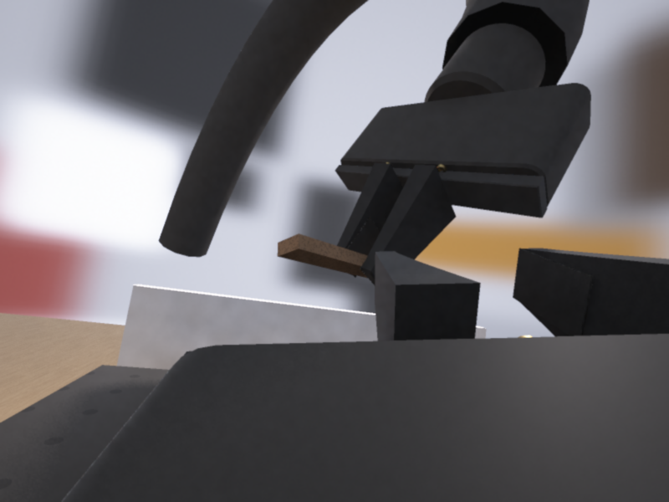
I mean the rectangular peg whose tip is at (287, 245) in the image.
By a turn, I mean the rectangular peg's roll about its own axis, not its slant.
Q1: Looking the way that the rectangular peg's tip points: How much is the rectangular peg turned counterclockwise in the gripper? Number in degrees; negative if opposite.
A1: -28
